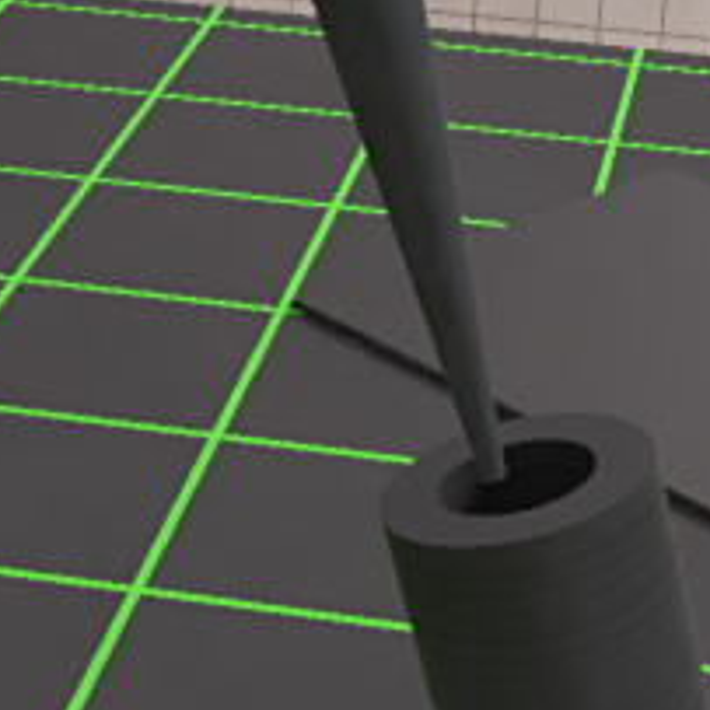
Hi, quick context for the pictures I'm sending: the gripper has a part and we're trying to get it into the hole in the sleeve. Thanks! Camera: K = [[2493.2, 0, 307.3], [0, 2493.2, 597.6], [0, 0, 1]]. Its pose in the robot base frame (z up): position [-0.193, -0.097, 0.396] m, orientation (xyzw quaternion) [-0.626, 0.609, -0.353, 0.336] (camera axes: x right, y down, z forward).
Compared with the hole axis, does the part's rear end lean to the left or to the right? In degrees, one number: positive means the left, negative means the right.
1
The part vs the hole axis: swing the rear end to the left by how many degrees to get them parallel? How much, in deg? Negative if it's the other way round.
-1
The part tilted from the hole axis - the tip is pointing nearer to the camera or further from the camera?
nearer
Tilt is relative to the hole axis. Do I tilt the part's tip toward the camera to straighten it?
No.
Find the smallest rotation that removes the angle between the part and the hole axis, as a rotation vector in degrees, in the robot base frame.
[1, -11, 3]
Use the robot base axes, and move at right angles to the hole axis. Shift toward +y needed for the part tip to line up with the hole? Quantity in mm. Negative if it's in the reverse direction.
-1.1
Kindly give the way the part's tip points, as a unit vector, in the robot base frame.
[-0.27, -0.30, -0.92]
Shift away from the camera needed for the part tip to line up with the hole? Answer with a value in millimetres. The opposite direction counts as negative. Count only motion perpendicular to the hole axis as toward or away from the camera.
5.8
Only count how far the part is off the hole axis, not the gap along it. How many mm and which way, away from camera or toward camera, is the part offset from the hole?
5.8 mm toward the camera.
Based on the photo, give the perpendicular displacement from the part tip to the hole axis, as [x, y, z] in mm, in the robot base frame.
[5.8, -1.1, -0.1]
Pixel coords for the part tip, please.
(494, 478)
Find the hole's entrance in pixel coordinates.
(516, 476)
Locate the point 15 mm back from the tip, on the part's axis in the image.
(434, 248)
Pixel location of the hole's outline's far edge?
(507, 444)
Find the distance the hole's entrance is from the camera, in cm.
16.4 cm
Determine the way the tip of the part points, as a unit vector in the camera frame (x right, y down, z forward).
[0.27, 0.93, 0.25]
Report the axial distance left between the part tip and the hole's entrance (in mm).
3.0
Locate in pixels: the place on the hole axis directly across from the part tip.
(506, 436)
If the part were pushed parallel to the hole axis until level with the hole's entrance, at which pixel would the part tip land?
(504, 519)
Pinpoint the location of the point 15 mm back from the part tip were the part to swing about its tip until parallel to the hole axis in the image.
(439, 259)
